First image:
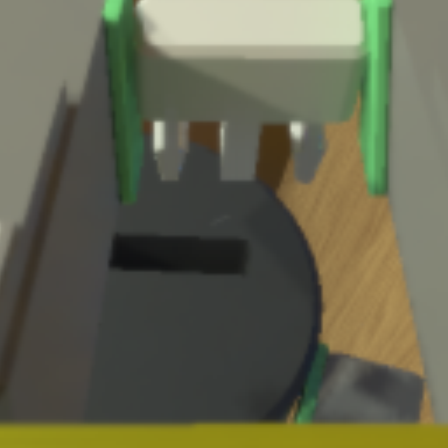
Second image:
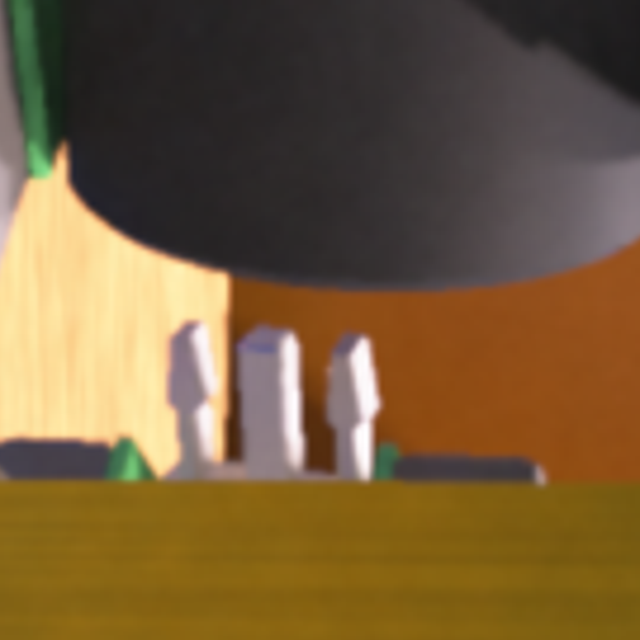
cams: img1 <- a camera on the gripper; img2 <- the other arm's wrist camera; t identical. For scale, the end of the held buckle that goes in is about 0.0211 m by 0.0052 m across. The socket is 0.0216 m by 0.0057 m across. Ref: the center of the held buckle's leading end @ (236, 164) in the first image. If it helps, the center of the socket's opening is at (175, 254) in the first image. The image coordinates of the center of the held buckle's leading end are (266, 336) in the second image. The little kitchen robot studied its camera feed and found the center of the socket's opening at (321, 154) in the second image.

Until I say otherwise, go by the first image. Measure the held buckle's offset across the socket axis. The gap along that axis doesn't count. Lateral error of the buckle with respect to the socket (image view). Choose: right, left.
Right
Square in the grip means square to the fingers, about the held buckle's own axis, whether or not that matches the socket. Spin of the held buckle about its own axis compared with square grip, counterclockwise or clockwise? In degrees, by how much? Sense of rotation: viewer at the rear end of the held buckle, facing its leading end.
0 deg
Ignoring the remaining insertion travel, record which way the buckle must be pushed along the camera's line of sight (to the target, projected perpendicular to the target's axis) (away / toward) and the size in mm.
Toward, 4.3 mm
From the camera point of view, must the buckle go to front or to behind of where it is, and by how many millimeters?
To front, 4.3 mm
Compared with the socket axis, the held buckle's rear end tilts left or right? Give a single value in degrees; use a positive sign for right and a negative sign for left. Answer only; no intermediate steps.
-3
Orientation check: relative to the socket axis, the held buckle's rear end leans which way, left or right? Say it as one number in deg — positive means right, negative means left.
-3
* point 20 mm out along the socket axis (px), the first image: (186, 188)
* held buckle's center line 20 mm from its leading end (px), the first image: (245, 80)
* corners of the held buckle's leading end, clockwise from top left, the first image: (162, 146), (310, 147), (312, 183), (161, 181)
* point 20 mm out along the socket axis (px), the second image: (318, 349)
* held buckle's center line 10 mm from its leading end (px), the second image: (271, 427)
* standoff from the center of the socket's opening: 21.0 mm
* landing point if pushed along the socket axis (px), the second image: (267, 137)
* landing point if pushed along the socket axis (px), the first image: (220, 235)
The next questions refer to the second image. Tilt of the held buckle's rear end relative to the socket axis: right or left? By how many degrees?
3 deg right
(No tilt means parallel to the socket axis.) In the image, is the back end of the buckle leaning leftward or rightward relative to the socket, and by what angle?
Rightward, 3°
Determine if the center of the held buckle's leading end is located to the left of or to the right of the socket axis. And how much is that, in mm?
5.1 mm left
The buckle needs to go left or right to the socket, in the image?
Right
